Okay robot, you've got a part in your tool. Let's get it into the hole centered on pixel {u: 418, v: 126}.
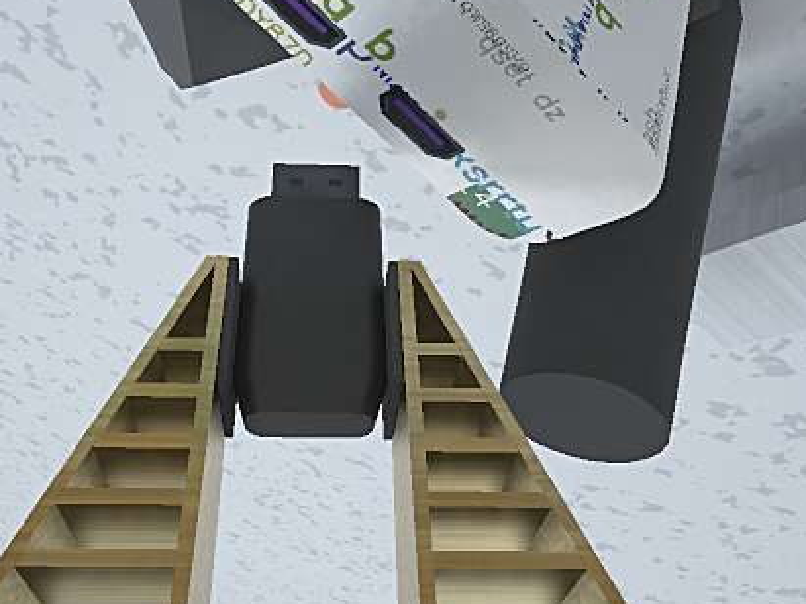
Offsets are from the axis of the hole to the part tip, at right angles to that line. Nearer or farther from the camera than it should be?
farther
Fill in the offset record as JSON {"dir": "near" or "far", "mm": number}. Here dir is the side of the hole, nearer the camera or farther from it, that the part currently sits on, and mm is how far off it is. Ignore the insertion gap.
{"dir": "far", "mm": 10.9}
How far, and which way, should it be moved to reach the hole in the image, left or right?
11.9 mm right
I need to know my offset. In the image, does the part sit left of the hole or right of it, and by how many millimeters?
Left of it, 11.9 mm
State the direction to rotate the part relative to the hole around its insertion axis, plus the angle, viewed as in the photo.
clockwise, 39°
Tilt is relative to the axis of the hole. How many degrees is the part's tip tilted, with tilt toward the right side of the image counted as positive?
-18°
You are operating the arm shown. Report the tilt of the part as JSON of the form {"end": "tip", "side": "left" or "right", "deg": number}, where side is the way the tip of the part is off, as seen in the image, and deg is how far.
{"end": "tip", "side": "left", "deg": 18}
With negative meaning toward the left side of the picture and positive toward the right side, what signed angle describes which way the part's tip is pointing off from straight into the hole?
-18°
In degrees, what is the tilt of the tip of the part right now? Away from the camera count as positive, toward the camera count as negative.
+7°
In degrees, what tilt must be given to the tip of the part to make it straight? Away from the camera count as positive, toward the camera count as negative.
-7°
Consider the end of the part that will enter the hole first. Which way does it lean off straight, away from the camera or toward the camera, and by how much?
Away from the camera, 7°
